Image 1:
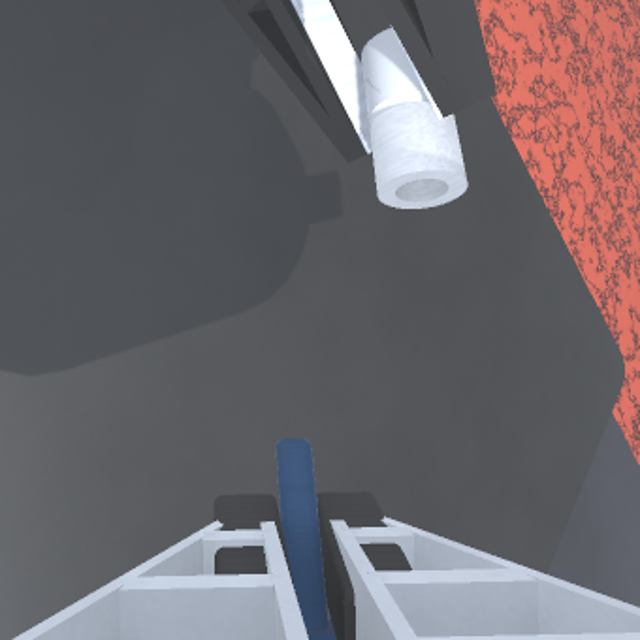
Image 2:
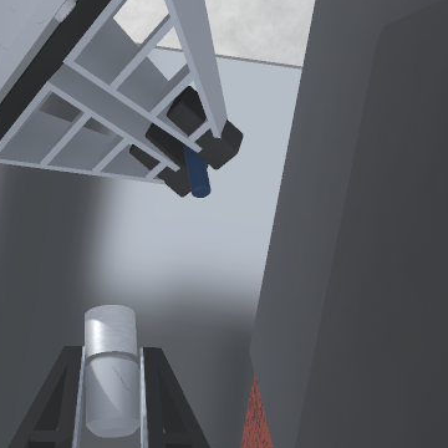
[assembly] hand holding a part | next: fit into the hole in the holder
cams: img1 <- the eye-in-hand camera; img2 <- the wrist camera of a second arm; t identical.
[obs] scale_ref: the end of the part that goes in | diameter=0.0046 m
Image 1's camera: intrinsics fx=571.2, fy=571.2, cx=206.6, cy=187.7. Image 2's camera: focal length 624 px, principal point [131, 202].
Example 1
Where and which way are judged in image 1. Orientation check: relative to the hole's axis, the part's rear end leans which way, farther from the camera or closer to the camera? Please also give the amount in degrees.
Farther, 1 deg

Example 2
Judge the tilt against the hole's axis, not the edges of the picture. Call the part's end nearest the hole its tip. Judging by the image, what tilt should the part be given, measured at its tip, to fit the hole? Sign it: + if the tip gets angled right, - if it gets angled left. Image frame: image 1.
3°

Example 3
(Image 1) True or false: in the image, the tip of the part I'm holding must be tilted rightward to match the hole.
True

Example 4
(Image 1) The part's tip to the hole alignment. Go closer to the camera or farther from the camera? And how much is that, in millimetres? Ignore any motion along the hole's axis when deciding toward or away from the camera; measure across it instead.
Closer, 13 mm

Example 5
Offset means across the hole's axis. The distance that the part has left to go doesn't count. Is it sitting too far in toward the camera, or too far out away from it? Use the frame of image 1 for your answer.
Too far out away from it
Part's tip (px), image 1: [293, 439]
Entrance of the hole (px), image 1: [421, 190]
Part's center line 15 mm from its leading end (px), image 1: [304, 577]
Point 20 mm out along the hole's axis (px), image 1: [447, 353]
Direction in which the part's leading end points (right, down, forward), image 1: [-0.02, -0.89, 0.45]
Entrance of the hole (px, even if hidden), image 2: [109, 315]
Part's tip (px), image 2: [201, 193]
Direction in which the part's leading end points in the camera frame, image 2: [0.08, 0.81, -0.58]
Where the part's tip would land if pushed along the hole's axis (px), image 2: [217, 305]
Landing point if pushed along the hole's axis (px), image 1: [286, 239]
